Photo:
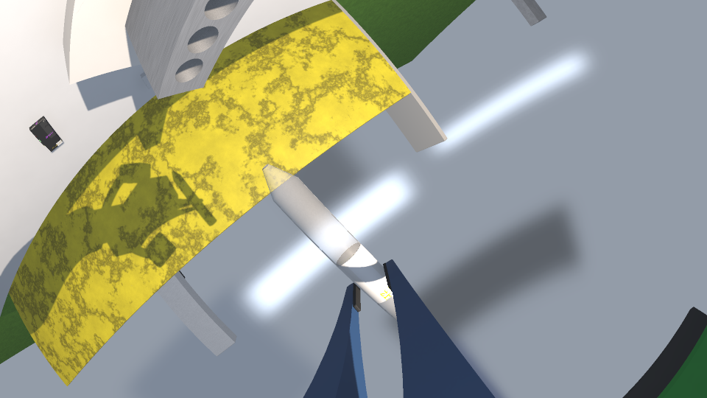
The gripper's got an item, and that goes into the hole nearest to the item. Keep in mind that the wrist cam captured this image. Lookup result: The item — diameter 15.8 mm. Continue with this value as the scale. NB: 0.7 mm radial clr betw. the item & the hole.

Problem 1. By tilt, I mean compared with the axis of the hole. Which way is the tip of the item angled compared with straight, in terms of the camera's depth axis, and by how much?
Away from the camera, 2°
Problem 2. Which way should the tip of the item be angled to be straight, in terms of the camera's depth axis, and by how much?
Toward the camera, 2°
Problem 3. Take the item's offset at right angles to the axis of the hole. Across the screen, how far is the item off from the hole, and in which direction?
4.6 mm to the right
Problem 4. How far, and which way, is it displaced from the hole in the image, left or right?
4.6 mm right
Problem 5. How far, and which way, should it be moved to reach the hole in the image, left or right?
4.6 mm left
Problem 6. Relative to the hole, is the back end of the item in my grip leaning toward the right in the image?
Yes
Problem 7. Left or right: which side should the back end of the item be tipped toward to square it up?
Left
